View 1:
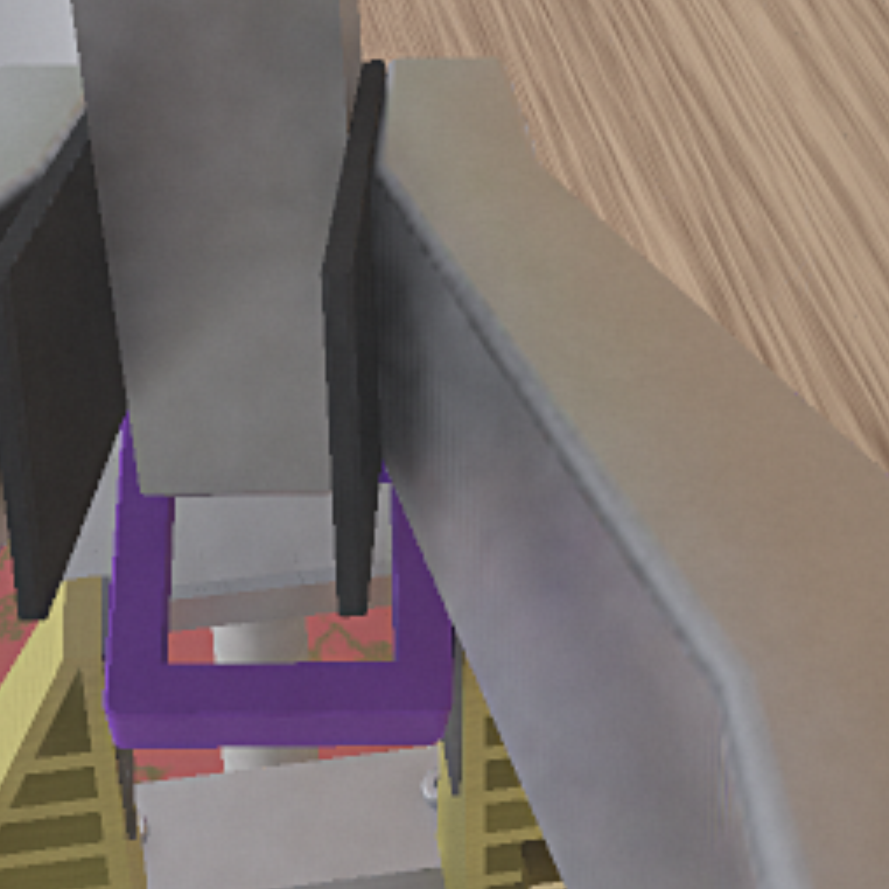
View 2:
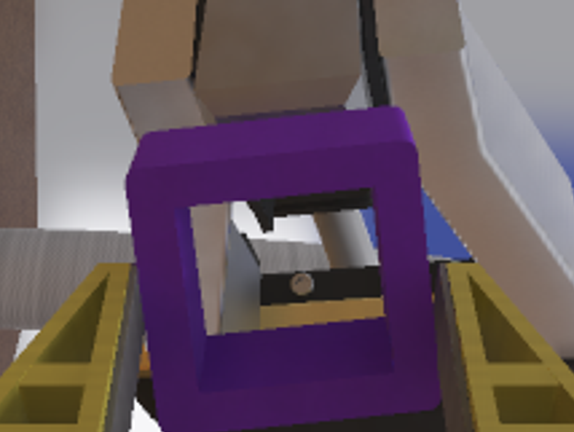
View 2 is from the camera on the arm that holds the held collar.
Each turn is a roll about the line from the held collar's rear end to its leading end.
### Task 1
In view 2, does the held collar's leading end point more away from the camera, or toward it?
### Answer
Away
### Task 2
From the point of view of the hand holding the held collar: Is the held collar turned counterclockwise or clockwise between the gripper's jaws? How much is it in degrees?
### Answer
6 deg counterclockwise
